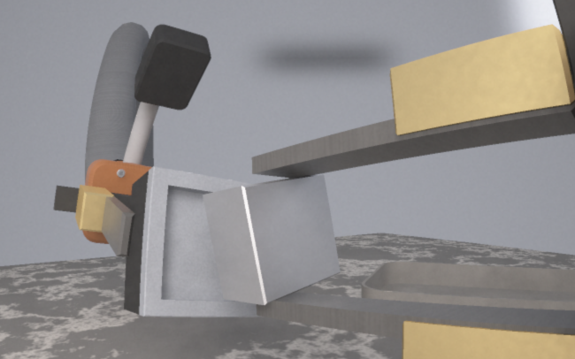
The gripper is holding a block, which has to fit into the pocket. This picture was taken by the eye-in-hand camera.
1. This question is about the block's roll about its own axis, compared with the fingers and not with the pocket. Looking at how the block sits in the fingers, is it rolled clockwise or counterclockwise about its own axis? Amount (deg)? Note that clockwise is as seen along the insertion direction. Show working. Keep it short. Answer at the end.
Across its leading end, its midline runs from (244, 189) to (262, 282)
Square in the fingers, that would run from (251, 188) to (254, 284)
So it's rolled about 11° counterclockwise
Answer: counterclockwise, 11°
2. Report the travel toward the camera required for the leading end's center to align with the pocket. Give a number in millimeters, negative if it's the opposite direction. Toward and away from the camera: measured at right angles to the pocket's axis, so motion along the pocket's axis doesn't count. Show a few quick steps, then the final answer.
Leading end at (253, 236), pocket at (215, 246)
Gap along the axis ≈ 17.9 mm
Pushed straight in, it lands at (227, 240)
Its miss has a component of 12.8 px away from the camera
Scale that way ≈ 2.51 px/mm
Offset = 12.8 / 2.51 = 5.1 mm
Answer: 5.1
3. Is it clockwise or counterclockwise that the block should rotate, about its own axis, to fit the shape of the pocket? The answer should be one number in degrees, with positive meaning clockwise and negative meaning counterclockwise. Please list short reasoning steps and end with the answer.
Across its leading end, its midline runs from (244, 189) to (262, 282)
Matched to the pocket, that would run from (256, 189) to (250, 284)
So it's rolled about 18° counterclockwise
Answer: 18
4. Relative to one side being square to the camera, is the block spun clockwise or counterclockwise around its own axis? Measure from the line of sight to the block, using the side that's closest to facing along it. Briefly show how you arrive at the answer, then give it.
Across its leading end, its midline runs from (244, 189) to (262, 282)
Square to the camera, that would run from (250, 188) to (255, 284)
So it's rolled about 10° counterclockwise
Answer: counterclockwise
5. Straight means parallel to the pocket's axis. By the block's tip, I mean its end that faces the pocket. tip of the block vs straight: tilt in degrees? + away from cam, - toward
-7°
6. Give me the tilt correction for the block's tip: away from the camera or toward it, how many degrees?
Away from the camera, 7°
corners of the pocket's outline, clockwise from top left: (168, 184), (263, 200), (260, 301), (161, 299)
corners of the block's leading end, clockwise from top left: (203, 196), (279, 183), (295, 270), (223, 296)
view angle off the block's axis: 38°
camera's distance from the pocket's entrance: 14.4 cm
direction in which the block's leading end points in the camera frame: [-0.67, 0.02, 0.74]
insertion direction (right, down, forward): [-0.57, 0.08, 0.82]
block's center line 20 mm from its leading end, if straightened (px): (289, 230)
